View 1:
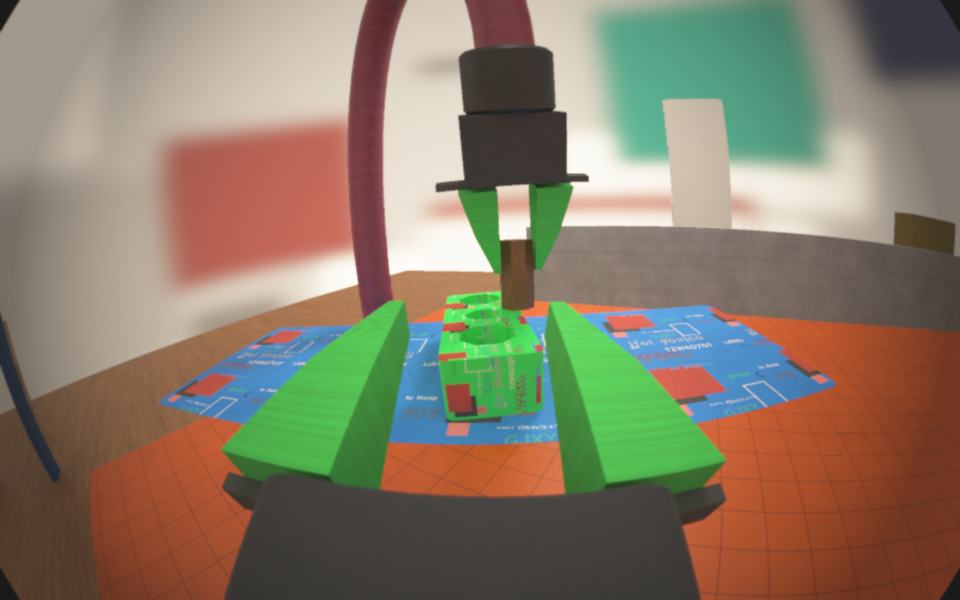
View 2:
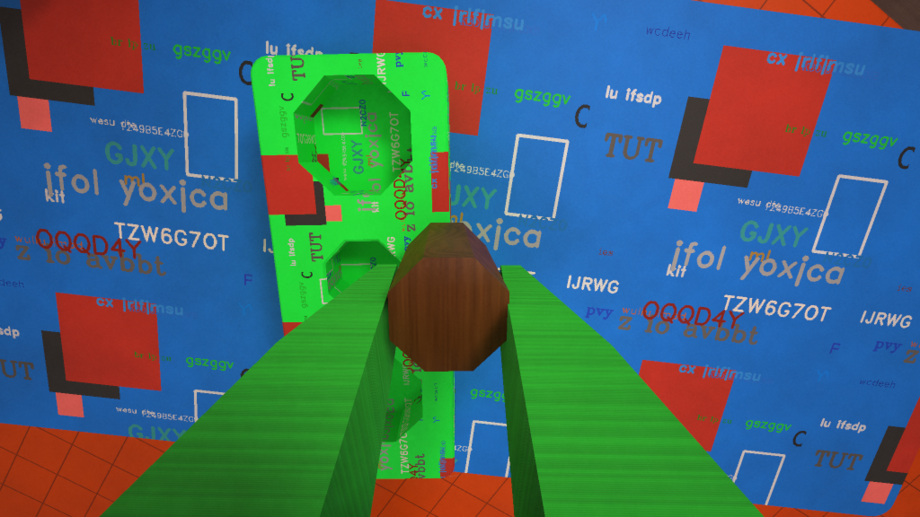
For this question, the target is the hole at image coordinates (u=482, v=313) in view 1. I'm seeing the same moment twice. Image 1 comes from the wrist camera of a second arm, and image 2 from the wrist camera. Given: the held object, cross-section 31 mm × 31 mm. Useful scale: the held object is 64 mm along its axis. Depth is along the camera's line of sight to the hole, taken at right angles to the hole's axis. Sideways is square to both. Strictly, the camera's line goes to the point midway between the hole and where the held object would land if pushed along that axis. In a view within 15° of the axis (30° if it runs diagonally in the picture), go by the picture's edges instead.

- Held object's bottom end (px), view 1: [517, 306]
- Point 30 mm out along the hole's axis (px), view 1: [480, 282]
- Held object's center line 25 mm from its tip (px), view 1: [516, 280]
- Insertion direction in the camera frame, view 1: [0.08, 0.97, 0.25]
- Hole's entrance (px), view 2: [364, 279]
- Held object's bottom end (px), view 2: [446, 260]
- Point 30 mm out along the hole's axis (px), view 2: [346, 304]
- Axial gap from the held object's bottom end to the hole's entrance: 1.7 mm
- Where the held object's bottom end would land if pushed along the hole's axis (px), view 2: [446, 259]
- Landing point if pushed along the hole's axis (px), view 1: [517, 308]

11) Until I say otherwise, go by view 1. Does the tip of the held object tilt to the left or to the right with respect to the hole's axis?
Left

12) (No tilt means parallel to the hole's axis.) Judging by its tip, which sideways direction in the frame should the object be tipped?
Right

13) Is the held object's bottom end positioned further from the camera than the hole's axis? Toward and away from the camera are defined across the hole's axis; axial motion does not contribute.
Yes

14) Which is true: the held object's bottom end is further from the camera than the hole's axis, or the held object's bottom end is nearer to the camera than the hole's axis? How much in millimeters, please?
10.9 mm further

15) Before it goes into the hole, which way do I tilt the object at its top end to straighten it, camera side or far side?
Camera side

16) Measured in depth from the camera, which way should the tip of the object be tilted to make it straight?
Away from the camera

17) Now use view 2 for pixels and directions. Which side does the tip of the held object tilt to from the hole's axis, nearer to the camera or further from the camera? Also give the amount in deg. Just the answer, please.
2 degrees further

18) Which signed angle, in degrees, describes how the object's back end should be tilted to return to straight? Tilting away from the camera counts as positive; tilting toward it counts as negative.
+2°

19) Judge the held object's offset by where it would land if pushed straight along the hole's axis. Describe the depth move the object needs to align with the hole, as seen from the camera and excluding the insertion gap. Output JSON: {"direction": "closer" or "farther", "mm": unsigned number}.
{"direction": "farther", "mm": 21.4}
